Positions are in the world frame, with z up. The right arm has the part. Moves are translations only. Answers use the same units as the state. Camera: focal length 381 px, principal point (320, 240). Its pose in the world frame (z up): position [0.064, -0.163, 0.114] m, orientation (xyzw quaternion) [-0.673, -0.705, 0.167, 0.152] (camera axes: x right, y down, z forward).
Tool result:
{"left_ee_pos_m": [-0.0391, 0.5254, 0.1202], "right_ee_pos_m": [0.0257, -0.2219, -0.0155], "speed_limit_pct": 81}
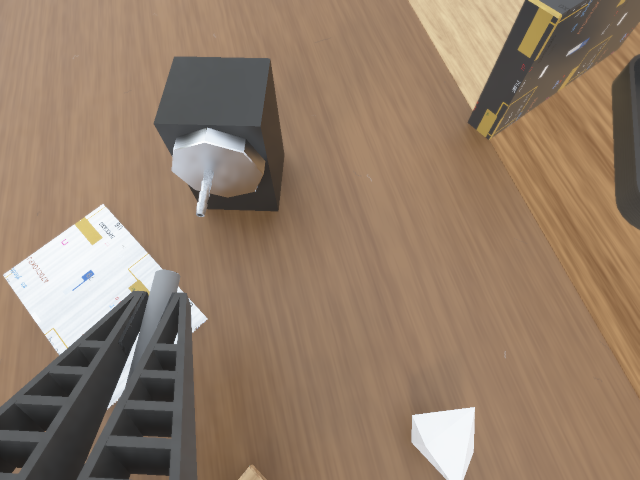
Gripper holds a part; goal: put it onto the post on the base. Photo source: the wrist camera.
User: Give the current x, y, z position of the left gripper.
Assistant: [-0.0391, 0.5254, 0.1202]
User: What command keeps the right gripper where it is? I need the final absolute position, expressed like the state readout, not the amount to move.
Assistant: [0.0257, -0.2219, -0.0155]
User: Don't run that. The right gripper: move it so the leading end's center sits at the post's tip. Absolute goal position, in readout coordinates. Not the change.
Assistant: [0.0025, -0.2136, -0.0125]
